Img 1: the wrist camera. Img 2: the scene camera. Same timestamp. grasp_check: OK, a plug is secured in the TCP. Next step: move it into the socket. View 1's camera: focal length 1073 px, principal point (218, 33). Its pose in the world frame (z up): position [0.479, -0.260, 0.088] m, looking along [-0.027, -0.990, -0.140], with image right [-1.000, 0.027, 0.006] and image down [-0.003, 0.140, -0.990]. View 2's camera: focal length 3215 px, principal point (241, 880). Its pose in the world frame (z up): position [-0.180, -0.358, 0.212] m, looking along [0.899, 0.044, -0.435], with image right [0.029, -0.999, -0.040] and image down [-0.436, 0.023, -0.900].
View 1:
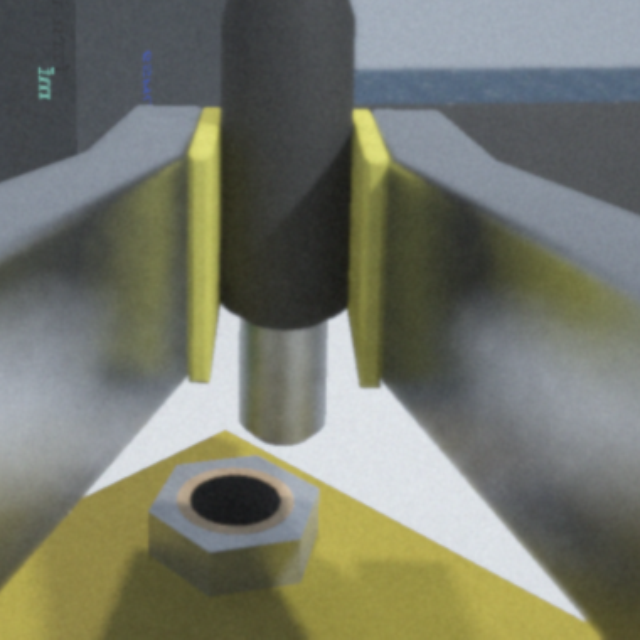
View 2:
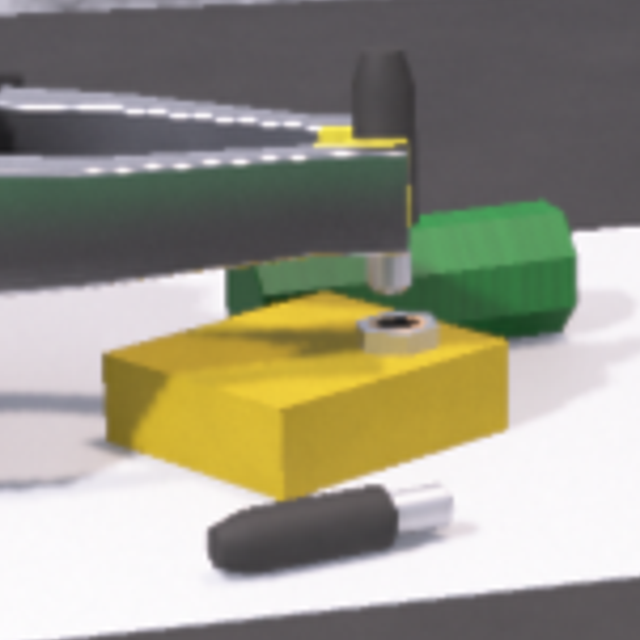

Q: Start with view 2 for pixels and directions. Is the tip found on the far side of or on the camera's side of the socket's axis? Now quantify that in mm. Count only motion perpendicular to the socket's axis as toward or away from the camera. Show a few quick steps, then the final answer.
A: View 2: tip at (389, 289), socket at (397, 323)
View 1: tip at (281, 430), socket at (235, 499)
Let g be the gap along the axis, d the offset away from view 2's camera, and s the offset to the right in view 2
s ≈ -1.5 mm
In view 2 it looks 6.9 mm out along the axis: 0.96 g + 0.28 d = 6.9
In view 1 it looks 4.6 mm across the axis (right is positive): -1.0 d - 0.04 s = 4.6
Solving: g = 8.5 mm, d = -4.5 mm
Final answer: Camera's side, 4.5 mm
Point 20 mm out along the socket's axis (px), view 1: (236, 315)
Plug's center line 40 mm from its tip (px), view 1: (287, 40)
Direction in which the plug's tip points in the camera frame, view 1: [-0.01, 0.99, 0.15]
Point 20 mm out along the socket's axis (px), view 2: (395, 228)
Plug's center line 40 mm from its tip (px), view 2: (383, 95)
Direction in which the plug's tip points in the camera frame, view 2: [0.05, 0.90, 0.43]
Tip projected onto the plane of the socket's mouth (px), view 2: (390, 329)
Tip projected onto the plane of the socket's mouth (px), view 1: (280, 507)
